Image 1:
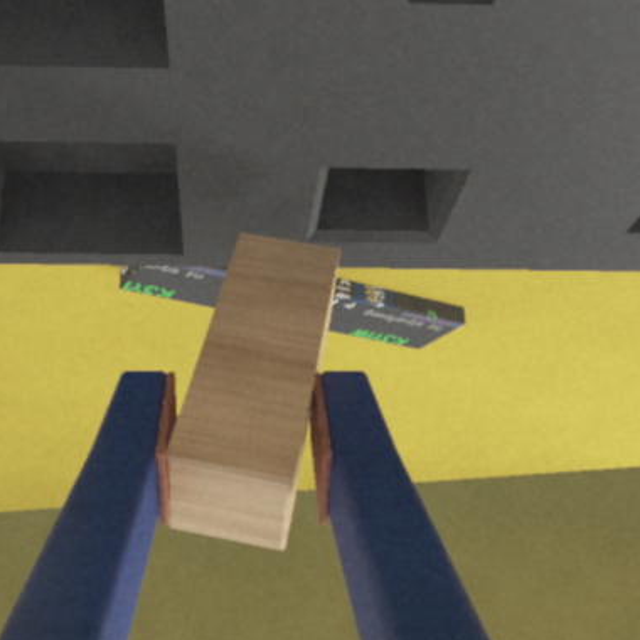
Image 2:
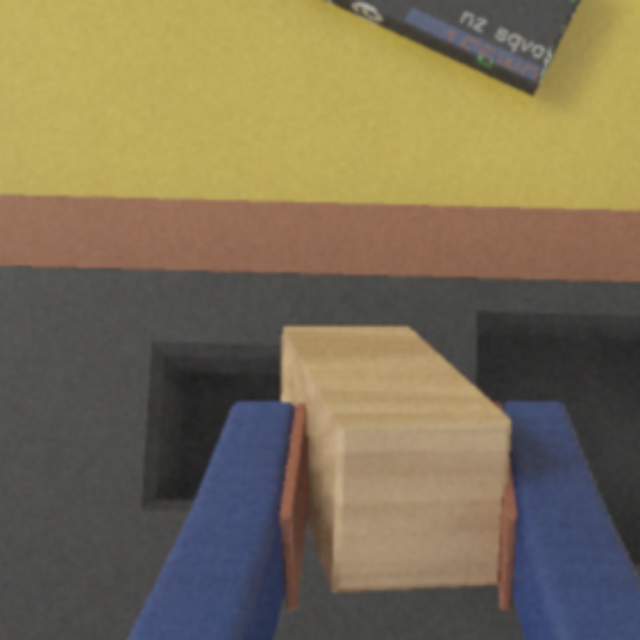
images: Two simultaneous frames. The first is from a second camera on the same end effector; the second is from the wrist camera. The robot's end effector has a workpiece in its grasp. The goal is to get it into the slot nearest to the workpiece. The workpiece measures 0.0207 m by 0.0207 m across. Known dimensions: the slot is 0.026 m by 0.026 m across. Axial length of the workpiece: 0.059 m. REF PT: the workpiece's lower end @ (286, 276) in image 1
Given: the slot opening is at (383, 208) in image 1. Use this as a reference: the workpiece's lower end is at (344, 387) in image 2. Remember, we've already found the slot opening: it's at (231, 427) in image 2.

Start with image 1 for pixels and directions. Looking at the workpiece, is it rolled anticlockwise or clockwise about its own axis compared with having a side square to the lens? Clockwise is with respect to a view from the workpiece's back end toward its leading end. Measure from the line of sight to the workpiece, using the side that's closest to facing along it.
Anticlockwise
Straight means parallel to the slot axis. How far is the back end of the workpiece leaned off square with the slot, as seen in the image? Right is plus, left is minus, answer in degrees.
-9°
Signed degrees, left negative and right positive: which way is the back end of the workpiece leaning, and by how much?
-9°
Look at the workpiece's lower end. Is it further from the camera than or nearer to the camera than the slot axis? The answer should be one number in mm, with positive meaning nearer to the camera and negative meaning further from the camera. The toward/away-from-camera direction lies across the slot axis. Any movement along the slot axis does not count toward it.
-2.6
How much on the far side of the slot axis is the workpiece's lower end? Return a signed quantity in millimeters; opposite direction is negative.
2.6
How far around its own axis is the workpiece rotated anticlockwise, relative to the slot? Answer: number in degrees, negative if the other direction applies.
1
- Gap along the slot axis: 13.8 mm
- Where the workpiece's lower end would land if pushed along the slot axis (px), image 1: (285, 220)
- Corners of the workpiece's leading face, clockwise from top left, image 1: (244, 233), (336, 248), (326, 317), (240, 302)
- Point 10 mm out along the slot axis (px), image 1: (385, 249)
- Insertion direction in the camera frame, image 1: [0.00, -0.92, 0.38]
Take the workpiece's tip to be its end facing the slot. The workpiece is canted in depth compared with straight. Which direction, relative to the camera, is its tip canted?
Away from the camera
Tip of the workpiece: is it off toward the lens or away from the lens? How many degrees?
Away from the lens, 24°
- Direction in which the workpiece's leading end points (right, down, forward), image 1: [0.20, -0.69, 0.69]
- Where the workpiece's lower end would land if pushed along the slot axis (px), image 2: (347, 398)
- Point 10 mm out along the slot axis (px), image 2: (222, 420)
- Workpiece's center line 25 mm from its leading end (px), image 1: (265, 360)
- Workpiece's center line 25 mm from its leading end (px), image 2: (370, 428)
